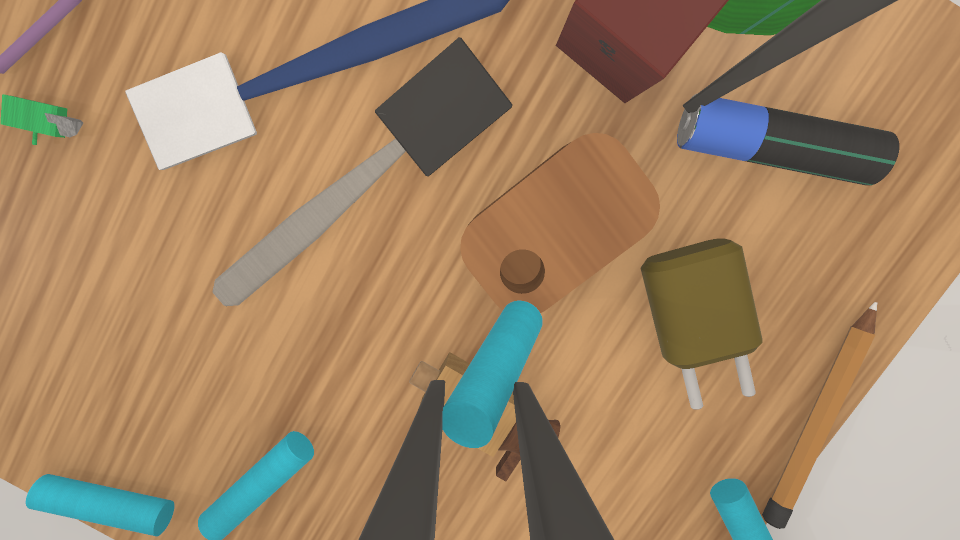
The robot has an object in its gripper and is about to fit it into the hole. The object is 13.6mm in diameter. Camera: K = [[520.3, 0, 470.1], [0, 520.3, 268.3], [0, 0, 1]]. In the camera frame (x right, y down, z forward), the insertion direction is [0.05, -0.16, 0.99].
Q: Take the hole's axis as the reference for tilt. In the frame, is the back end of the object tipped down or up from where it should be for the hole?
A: down
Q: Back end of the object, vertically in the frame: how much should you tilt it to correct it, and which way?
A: 14.8°, up
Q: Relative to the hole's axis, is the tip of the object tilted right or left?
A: Right
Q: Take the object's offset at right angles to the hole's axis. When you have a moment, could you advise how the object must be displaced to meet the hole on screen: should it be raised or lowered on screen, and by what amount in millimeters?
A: Raised, 15 mm
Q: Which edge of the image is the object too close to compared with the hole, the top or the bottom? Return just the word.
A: bottom
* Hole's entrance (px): (522, 271)
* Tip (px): (522, 319)
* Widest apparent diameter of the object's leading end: 42 px
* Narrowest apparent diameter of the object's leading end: 35 px
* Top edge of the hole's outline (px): (522, 249)
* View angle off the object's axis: 32.9°
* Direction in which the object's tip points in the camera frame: [0.34, -0.40, 0.85]
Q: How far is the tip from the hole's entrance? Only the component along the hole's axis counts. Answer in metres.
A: Can't tell exactly when looking along the axis: roughly 0.000 to 0.016 m. A side view would help.
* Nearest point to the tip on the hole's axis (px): (523, 274)
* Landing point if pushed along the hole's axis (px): (521, 314)
